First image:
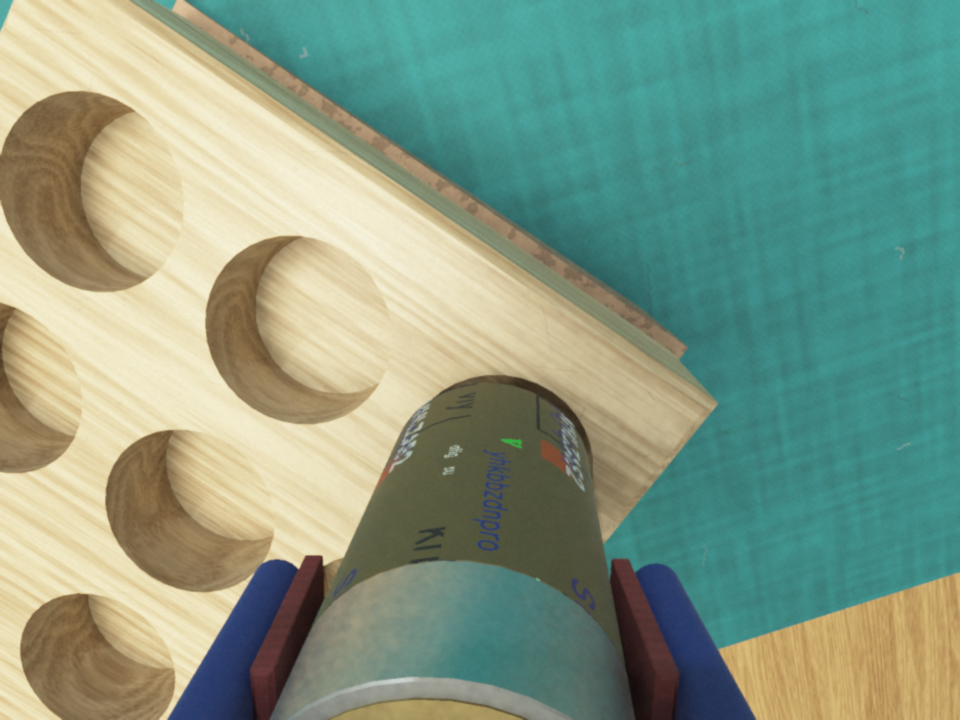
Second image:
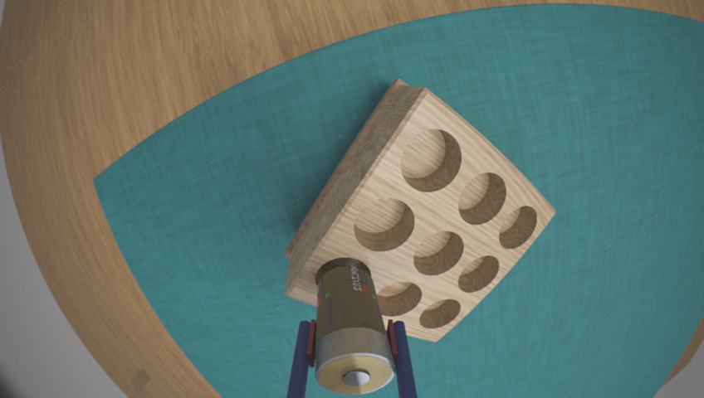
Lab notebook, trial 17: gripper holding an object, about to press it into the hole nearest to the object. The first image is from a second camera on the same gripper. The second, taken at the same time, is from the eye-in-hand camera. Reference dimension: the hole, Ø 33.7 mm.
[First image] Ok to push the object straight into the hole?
Not yet. Swing the object's rear end 5° toward the viewer, pivoting on its tip. Move the object 1.1 mm to the right and 1.2 mm away from the viewer. Then guide it straight in.
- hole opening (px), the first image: (497, 466)
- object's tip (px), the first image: (489, 474)
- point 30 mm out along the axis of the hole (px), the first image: (482, 552)
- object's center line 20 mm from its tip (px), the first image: (481, 544)
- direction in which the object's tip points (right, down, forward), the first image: [0.07, -0.31, 0.95]
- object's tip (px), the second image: (345, 289)
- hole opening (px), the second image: (343, 279)
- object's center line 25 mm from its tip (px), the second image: (349, 318)
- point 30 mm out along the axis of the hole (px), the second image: (348, 317)
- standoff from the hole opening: 7.1 mm
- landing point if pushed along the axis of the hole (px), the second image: (344, 281)
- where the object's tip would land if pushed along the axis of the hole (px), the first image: (492, 458)
